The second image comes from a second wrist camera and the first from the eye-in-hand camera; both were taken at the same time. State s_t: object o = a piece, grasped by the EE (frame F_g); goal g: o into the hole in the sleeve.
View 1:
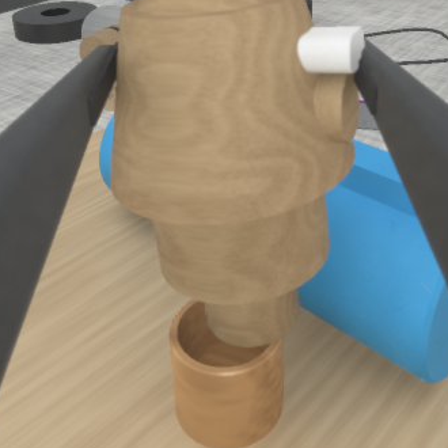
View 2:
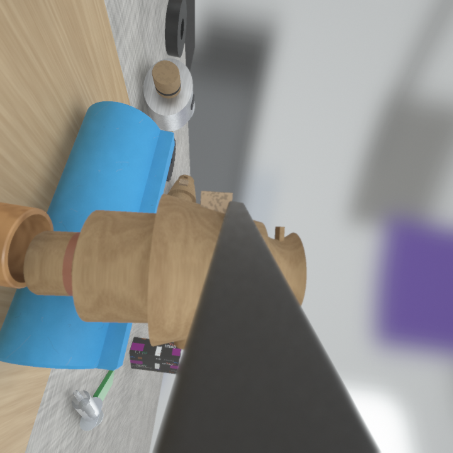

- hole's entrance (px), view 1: (226, 327)
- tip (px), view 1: (253, 314)
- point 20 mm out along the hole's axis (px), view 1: (222, 252)
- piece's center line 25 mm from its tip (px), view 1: (240, 215)
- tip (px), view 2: (41, 262)
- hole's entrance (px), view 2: (32, 248)
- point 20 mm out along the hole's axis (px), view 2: (97, 258)
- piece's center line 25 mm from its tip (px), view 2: (120, 265)
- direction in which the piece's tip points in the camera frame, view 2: [-0.99, -0.05, -0.10]
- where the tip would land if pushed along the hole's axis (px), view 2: (37, 261)
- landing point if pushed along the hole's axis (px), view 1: (254, 319)
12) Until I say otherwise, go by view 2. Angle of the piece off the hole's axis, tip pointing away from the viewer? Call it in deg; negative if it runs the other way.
-0.5
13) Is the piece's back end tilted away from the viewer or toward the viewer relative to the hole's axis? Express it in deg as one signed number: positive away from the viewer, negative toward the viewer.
0.5
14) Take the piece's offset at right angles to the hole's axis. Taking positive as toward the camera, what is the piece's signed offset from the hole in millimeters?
-5 mm
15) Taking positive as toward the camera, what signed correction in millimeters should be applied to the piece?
+5 mm
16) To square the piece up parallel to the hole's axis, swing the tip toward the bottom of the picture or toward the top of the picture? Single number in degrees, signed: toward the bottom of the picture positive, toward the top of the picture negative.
-6.6
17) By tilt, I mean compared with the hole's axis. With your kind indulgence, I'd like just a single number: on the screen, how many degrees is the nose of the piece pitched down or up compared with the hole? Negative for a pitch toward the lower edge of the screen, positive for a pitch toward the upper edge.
-6.6°
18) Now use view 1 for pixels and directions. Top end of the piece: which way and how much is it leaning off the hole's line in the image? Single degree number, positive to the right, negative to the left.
-5.1°
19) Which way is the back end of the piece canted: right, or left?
It's canted left.
